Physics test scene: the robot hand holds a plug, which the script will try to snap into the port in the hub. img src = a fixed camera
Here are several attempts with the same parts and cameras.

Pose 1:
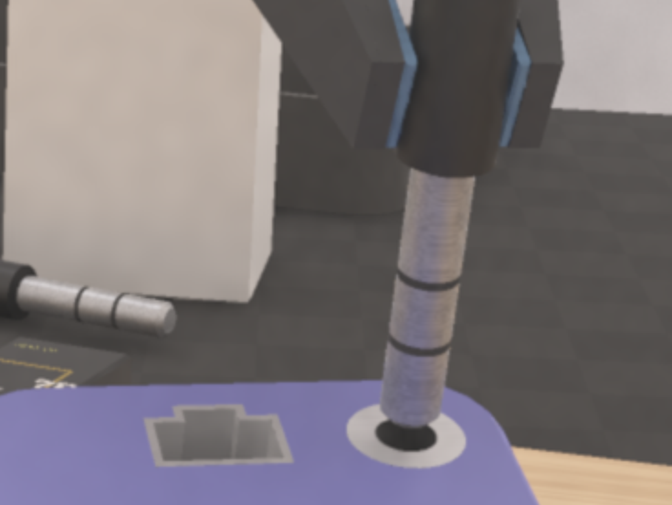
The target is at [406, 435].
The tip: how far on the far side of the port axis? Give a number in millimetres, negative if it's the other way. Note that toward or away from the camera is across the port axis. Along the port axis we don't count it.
0

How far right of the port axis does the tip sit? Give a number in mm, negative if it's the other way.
0

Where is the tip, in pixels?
[408, 416]

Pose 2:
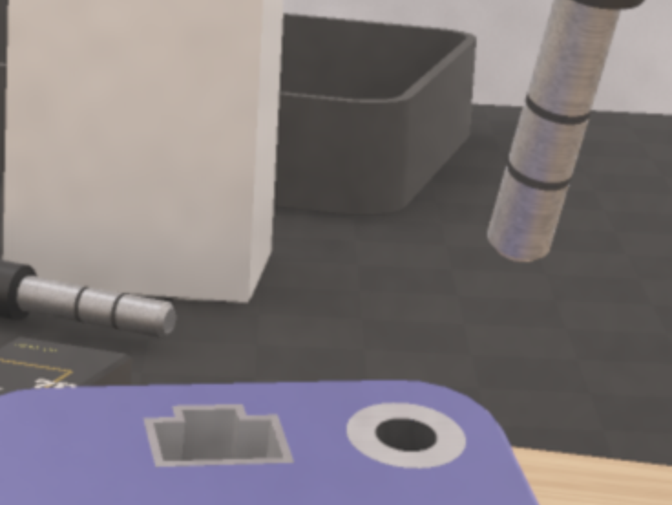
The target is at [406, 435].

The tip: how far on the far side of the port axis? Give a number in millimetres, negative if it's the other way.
0

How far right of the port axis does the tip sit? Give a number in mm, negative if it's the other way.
+8

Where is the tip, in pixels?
[516, 248]
